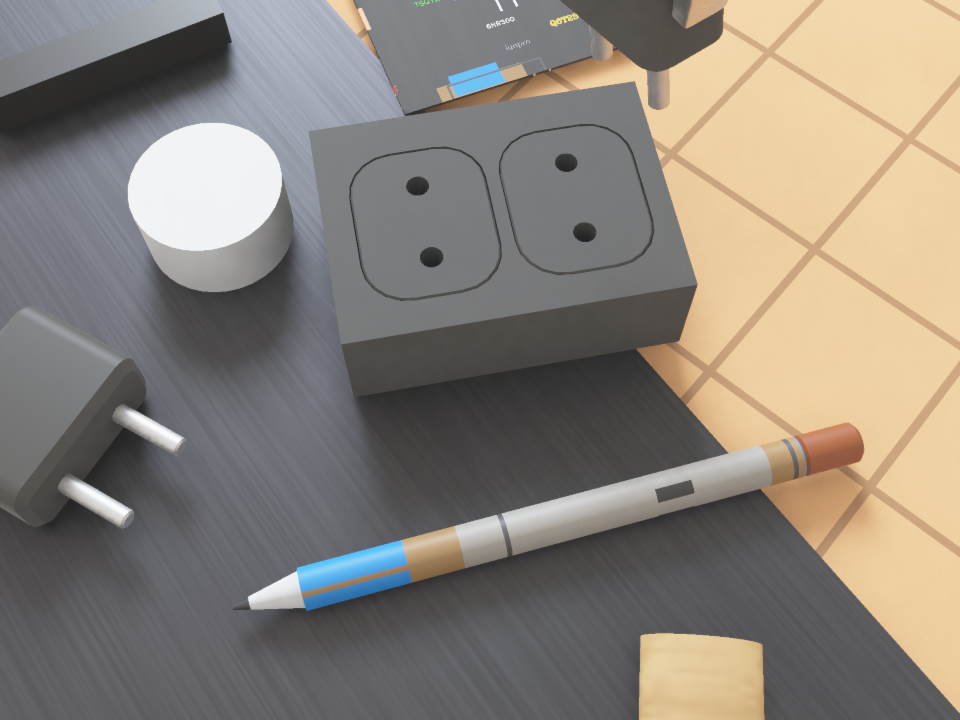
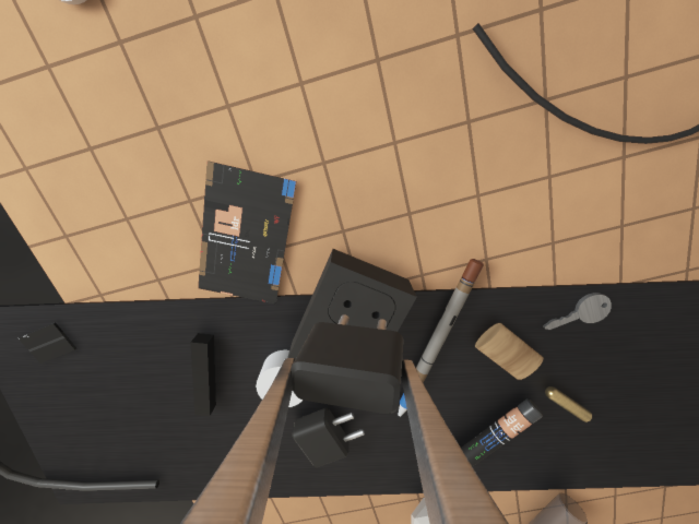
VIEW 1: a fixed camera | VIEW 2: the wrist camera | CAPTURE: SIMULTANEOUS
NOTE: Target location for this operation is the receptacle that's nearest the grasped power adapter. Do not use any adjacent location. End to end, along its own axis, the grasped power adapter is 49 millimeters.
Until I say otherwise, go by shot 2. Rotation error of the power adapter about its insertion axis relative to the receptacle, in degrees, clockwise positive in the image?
-23
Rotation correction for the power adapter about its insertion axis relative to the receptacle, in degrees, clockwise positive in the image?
+23
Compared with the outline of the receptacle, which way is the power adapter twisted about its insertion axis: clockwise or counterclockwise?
It's twisted counterclockwise.
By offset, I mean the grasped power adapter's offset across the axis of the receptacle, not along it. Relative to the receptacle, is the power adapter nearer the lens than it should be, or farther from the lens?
Nearer
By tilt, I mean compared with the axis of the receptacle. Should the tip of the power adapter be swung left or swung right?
It should be swung left.
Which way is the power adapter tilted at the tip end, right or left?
Right
